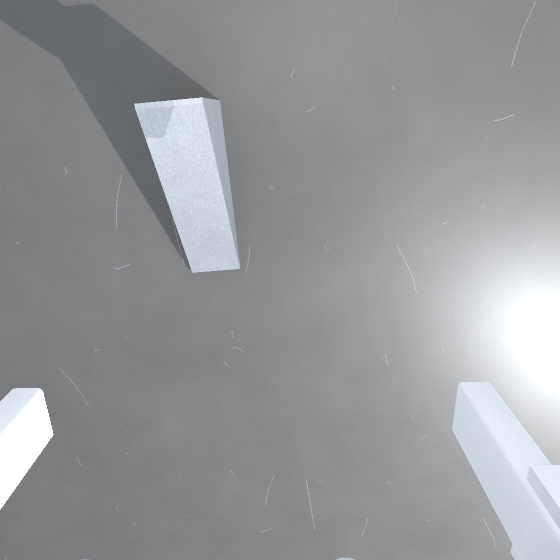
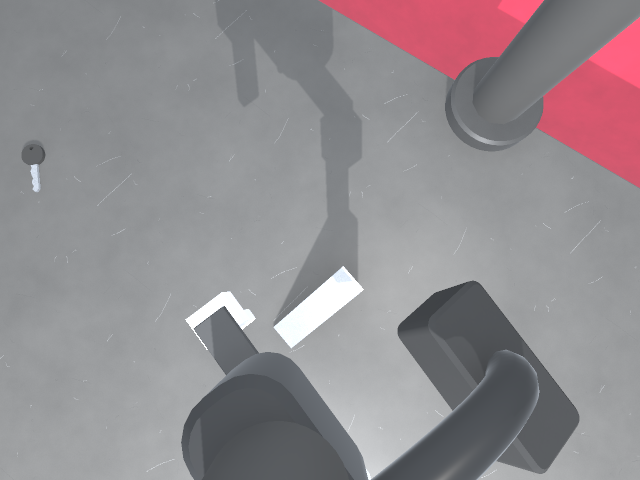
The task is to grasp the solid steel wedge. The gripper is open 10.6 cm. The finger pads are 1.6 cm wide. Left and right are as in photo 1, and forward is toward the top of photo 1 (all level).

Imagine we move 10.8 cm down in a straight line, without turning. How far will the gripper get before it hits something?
All the way
